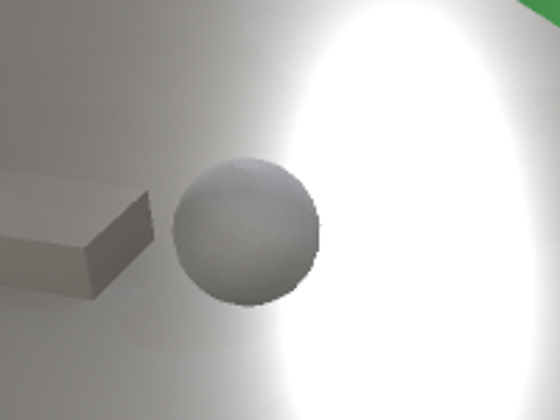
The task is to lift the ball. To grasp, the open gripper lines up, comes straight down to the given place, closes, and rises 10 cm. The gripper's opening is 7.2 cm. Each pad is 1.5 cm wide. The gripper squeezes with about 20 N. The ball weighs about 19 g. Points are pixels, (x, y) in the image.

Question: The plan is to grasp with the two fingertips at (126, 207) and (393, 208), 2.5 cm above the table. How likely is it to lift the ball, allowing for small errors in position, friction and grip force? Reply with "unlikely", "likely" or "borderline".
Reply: borderline
